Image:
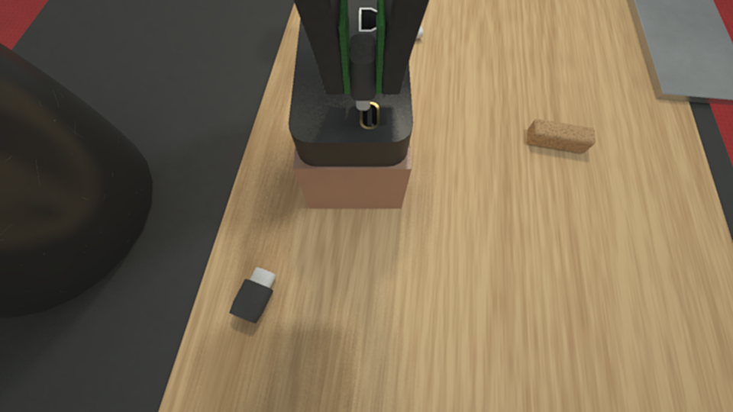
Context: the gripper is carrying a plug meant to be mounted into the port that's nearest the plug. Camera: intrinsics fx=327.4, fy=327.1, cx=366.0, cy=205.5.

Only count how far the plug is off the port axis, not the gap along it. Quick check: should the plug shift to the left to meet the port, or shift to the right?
It should shift to the right.
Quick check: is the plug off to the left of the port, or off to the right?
It's off to the left.
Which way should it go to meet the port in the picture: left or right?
Right
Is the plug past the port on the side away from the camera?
Yes
